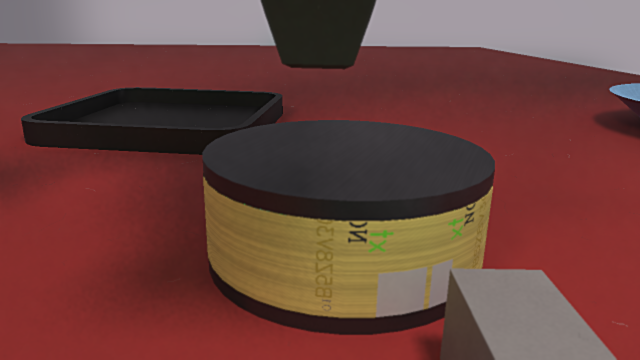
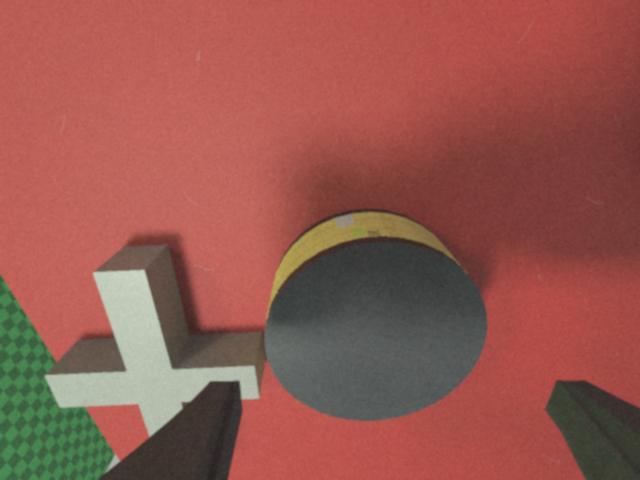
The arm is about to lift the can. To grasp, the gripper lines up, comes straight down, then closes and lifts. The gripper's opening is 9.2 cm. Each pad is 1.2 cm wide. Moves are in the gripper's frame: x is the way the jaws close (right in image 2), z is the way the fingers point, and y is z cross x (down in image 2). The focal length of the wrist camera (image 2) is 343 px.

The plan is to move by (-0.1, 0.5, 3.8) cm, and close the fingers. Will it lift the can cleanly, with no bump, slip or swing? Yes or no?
Yes

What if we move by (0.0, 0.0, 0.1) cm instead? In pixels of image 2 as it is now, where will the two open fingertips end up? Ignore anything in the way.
(242, 393) and (548, 392)
